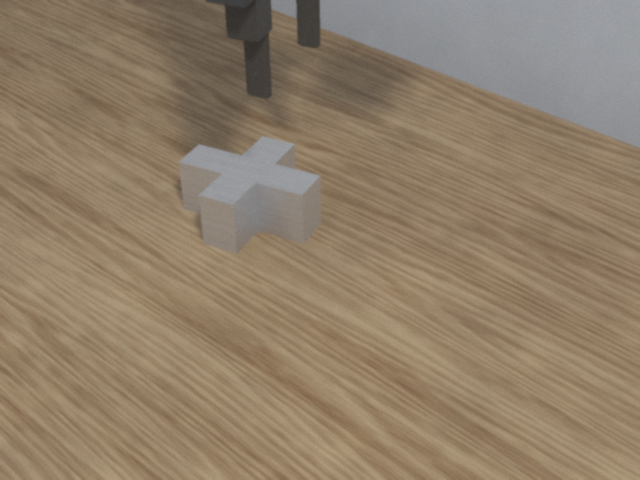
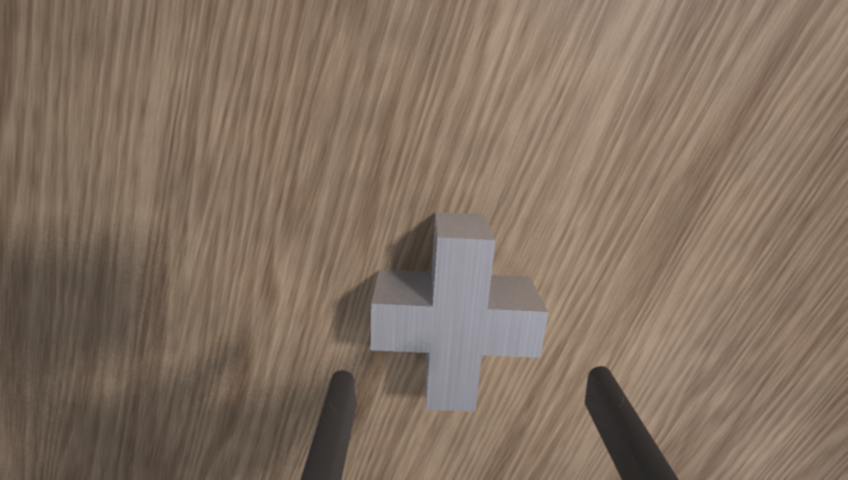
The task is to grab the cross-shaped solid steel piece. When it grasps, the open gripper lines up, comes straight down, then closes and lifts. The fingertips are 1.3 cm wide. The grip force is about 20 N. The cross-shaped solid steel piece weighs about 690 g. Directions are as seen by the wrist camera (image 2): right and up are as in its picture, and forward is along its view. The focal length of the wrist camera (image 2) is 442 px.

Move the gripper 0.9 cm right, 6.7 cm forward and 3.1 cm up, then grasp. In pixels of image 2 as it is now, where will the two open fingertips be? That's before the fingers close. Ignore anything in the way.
(404, 253) and (546, 250)

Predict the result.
It swings in the fingers, since they grip too far from its center of mass.

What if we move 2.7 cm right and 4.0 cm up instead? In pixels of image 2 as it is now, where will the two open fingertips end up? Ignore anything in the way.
(464, 225) and (692, 221)

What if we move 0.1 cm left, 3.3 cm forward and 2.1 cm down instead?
(367, 419) and (542, 416)

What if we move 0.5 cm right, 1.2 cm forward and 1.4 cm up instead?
(380, 323) and (585, 319)

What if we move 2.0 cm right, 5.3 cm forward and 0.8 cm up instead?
(432, 317) and (585, 314)

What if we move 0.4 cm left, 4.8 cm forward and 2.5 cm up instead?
(365, 273) and (523, 270)

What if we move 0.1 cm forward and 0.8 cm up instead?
(356, 355) and (583, 352)

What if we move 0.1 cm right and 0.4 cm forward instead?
(363, 383) and (582, 379)
